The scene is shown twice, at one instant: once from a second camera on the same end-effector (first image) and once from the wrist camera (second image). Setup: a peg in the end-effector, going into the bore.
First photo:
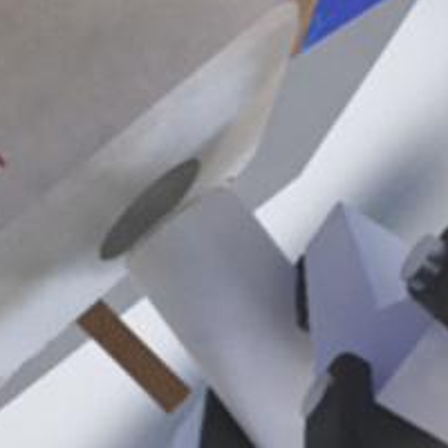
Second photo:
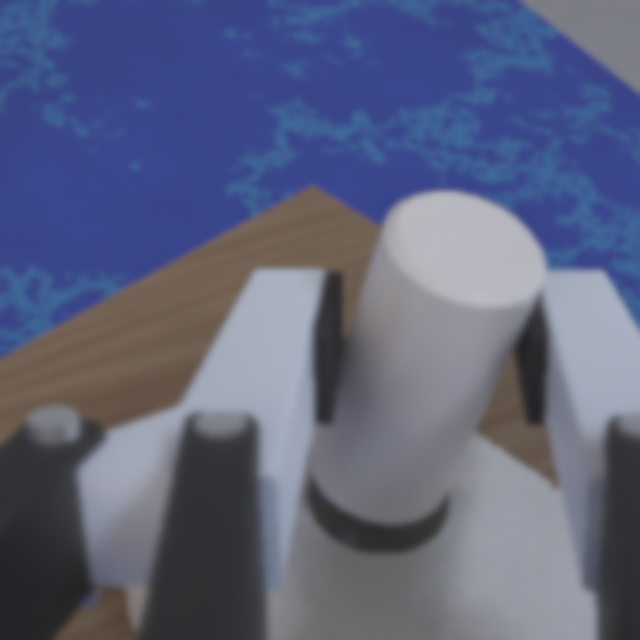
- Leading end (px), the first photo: (176, 223)
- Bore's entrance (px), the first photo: (150, 210)
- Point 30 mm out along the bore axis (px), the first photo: (305, 360)
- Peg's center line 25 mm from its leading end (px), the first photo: (283, 366)
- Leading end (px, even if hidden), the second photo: (377, 471)
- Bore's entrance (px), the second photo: (378, 498)
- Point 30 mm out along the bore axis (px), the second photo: (403, 334)
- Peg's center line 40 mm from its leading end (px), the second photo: (464, 250)
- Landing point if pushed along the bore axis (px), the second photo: (374, 489)
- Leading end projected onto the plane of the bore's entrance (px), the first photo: (158, 206)
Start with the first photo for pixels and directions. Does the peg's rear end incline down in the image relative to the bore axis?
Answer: Yes
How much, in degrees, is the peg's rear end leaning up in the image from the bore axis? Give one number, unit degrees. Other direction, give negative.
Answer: -9
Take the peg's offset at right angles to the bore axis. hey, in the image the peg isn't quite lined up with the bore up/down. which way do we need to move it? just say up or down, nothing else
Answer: down
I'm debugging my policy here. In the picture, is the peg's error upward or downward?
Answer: Upward
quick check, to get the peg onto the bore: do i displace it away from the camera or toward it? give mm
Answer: toward the camera, 1 mm
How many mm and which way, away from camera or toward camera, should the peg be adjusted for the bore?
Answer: 1 mm toward the camera.
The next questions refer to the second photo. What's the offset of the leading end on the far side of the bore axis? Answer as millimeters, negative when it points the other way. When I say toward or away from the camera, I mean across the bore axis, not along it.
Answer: 2
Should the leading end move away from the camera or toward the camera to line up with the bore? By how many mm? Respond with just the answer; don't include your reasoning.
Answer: Toward, 2 mm
